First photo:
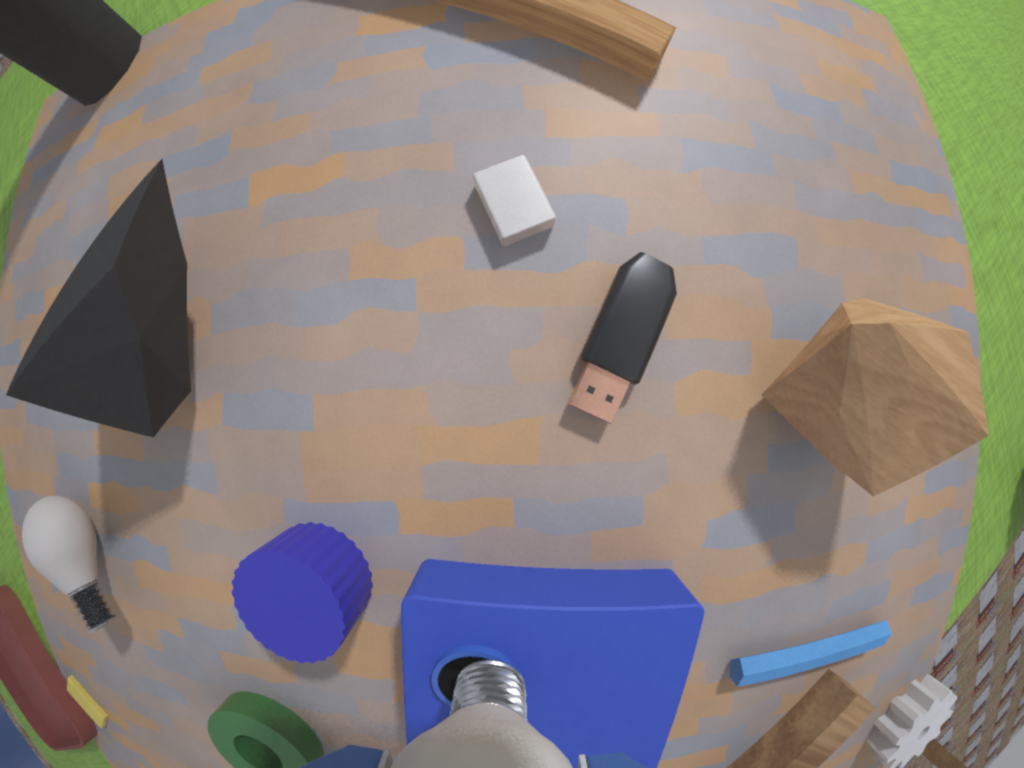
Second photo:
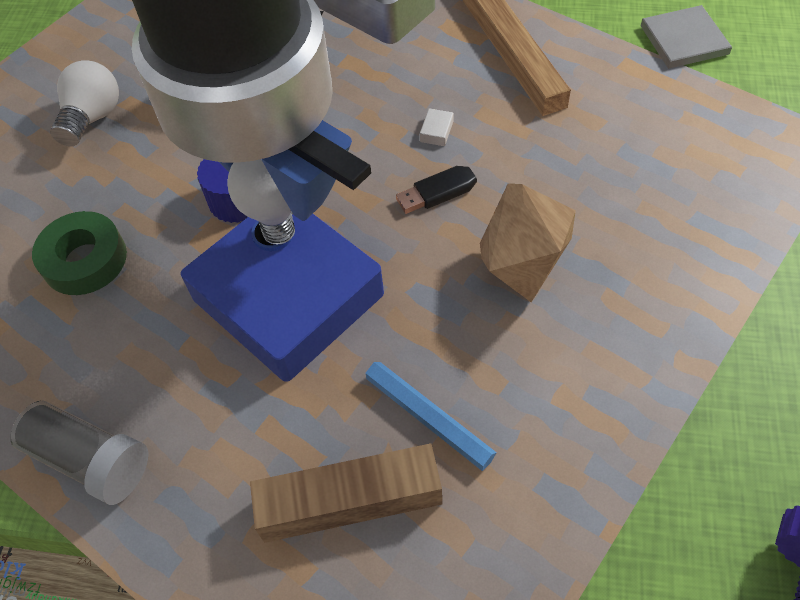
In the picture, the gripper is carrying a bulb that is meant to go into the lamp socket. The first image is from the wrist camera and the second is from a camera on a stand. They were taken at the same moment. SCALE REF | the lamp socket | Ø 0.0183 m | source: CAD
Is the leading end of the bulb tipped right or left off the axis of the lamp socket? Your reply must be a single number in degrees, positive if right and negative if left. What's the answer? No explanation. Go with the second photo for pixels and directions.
0
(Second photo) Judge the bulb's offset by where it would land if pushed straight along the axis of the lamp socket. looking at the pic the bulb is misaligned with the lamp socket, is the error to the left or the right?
to the right
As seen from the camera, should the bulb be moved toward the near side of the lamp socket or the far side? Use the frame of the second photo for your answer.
far
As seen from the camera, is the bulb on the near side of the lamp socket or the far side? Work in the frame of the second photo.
near
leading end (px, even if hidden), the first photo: (490, 684)
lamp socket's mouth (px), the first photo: (474, 684)
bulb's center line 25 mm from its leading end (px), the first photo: (485, 756)
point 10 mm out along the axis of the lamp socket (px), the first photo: (471, 709)
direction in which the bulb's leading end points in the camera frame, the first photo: [0.00, 0.00, 1.00]
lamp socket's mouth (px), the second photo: (272, 230)
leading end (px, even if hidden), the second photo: (279, 232)
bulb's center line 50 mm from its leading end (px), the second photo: (260, 166)
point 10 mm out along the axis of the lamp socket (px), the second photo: (268, 218)
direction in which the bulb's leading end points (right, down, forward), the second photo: [0.04, 0.53, 0.85]
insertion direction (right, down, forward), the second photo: [0.05, 0.53, 0.85]
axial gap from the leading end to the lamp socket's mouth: 1.1 mm
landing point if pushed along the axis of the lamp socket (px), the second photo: (279, 233)
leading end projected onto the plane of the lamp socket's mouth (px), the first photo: (490, 681)
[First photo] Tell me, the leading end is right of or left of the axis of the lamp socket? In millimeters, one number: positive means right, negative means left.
3.9
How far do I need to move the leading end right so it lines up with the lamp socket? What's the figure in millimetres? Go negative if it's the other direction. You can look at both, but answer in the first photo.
-3.9
